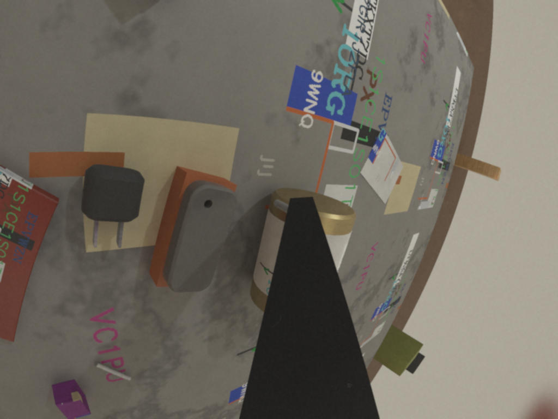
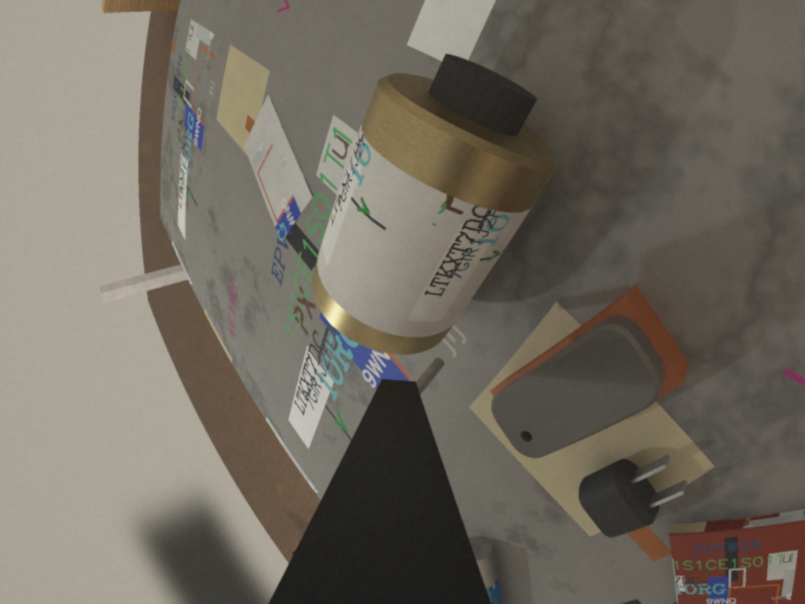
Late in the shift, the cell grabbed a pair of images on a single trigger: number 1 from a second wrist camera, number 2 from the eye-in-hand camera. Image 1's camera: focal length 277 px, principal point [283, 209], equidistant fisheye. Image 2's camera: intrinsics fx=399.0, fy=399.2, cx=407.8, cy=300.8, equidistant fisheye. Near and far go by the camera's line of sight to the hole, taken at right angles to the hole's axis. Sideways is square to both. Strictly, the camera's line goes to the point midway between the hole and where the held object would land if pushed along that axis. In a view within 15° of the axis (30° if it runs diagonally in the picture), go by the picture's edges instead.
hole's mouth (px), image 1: [208, 204]
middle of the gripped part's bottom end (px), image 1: [276, 203]
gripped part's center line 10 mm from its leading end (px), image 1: [285, 207]
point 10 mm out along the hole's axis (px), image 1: [218, 211]
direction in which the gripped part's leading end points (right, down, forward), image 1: [-0.46, -0.26, 0.85]
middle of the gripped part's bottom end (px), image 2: [439, 362]
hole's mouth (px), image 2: [526, 436]
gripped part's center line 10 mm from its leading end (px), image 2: [425, 379]
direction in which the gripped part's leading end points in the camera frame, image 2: [0.53, -0.49, 0.69]
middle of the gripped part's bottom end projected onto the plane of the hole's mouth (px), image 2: [448, 356]
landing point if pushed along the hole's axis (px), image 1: [271, 199]
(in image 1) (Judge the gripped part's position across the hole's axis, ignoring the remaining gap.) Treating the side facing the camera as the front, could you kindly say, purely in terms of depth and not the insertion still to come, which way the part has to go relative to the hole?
Toward the front
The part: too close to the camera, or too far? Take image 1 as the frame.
Too far
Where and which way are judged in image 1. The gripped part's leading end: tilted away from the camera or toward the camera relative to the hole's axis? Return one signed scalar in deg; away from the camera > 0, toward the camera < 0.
16.0
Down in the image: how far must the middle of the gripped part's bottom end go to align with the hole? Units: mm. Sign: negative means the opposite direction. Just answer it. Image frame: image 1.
19.3
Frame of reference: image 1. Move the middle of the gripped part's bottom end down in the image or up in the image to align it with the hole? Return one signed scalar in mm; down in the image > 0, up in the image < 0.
19.3
